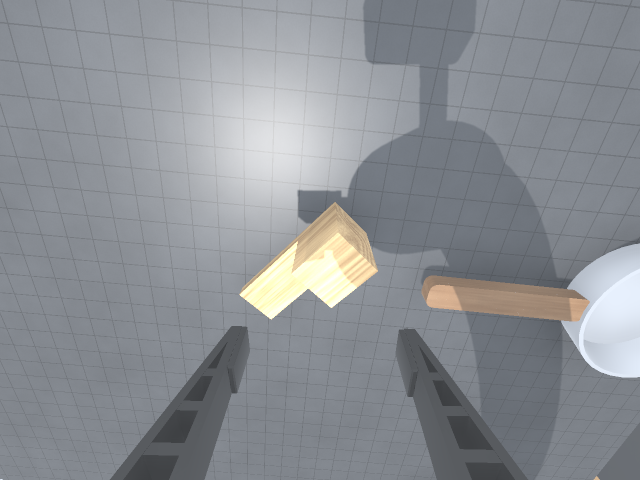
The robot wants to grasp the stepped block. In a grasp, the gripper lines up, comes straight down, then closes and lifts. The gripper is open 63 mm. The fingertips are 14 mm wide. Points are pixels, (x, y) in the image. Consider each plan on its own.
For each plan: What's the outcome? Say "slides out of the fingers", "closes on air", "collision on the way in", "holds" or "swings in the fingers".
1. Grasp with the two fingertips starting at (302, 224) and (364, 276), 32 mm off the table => holds
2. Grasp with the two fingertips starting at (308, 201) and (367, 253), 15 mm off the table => holds
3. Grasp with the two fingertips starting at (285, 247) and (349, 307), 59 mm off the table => holds
